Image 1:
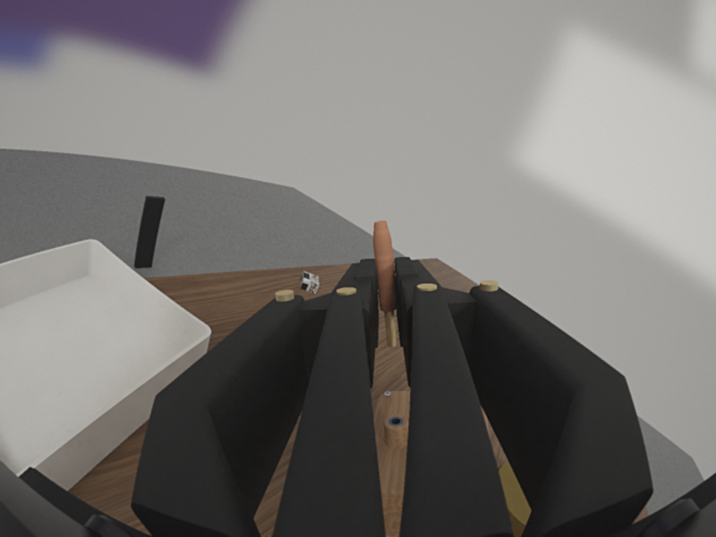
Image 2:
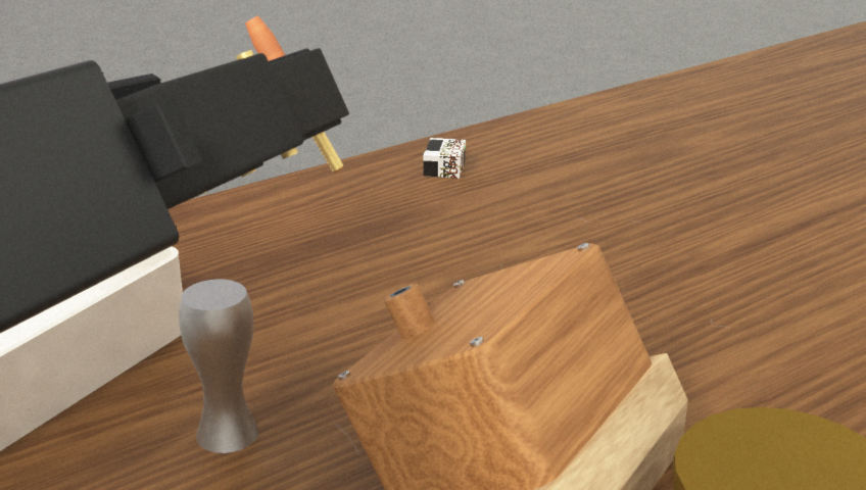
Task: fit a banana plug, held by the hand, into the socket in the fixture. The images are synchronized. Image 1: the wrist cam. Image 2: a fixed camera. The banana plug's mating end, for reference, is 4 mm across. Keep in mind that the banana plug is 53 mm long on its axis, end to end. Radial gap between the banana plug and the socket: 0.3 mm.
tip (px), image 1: (391, 345)
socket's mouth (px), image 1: (395, 421)
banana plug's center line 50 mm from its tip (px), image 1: (381, 229)
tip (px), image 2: (338, 170)
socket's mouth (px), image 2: (400, 291)
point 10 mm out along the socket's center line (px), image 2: (386, 263)
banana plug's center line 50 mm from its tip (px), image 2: (256, 27)
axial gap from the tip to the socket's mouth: 43.1 mm
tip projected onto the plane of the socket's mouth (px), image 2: (398, 292)
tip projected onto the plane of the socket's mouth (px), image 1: (394, 422)
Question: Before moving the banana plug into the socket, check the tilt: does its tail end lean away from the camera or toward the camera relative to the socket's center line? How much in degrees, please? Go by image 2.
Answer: toward, 3°
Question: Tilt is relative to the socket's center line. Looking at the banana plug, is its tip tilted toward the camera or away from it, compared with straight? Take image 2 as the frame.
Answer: away
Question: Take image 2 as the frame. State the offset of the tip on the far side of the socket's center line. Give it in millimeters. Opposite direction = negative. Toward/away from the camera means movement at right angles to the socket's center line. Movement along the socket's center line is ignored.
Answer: -0.2
